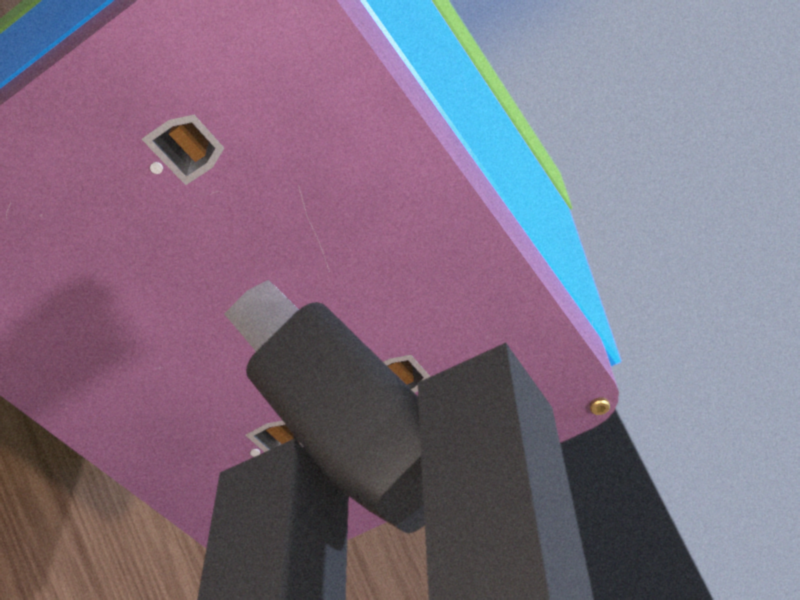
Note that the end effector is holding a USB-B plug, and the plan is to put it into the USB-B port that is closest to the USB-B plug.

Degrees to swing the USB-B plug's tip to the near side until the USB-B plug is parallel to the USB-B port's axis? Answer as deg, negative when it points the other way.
13
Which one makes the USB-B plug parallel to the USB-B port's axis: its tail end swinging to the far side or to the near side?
Far side
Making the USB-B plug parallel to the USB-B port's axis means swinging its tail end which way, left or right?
Left
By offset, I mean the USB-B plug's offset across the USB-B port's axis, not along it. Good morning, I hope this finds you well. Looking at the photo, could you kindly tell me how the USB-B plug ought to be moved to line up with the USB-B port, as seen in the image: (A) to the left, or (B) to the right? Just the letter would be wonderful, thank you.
A
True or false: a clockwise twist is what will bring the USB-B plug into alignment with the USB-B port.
False
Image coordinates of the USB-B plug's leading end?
(259, 308)
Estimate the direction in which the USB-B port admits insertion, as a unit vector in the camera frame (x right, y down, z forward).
[-0.03, -0.62, 0.79]
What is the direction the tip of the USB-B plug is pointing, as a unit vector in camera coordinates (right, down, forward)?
[-0.55, -0.48, 0.69]
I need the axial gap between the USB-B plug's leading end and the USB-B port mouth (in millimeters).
37.8
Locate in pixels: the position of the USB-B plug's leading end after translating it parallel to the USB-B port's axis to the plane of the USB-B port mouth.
(278, 168)
